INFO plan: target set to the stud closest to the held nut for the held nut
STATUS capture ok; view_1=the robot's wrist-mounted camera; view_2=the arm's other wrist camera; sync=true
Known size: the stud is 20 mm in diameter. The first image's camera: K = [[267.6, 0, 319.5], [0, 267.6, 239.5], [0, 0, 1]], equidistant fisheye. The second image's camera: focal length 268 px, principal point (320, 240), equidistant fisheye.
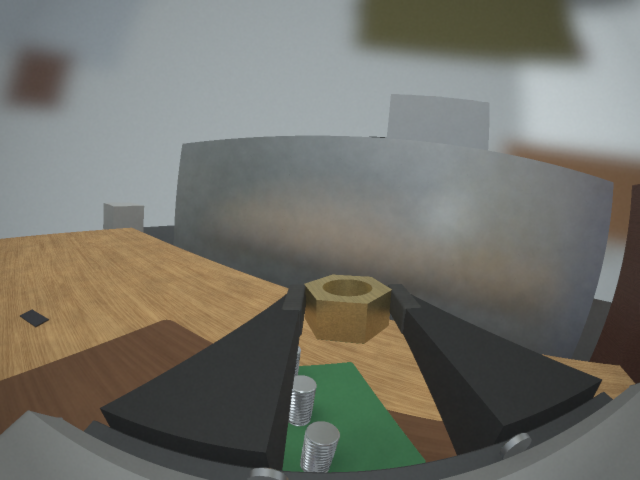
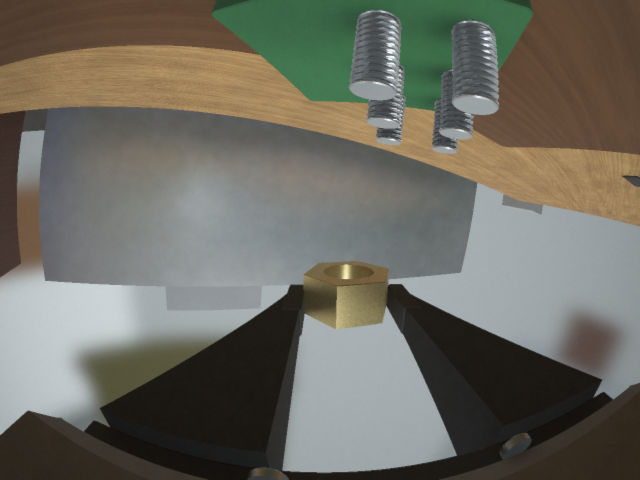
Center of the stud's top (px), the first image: (322, 432)
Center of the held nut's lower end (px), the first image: (346, 323)
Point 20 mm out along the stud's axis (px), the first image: (328, 409)
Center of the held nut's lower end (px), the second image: (348, 271)
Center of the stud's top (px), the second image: (372, 92)
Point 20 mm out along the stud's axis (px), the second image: (367, 138)
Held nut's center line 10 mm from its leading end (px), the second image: (347, 294)
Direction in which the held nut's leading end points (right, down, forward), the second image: [0.00, -0.99, -0.17]
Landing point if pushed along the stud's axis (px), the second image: (372, 92)
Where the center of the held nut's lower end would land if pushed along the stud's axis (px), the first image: (322, 432)
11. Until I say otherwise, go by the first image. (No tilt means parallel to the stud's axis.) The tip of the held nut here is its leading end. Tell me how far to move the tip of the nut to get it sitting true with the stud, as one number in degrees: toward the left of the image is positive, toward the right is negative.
7°
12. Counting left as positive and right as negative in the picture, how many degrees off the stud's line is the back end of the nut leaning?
7°
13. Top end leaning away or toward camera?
toward
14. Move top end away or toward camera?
away
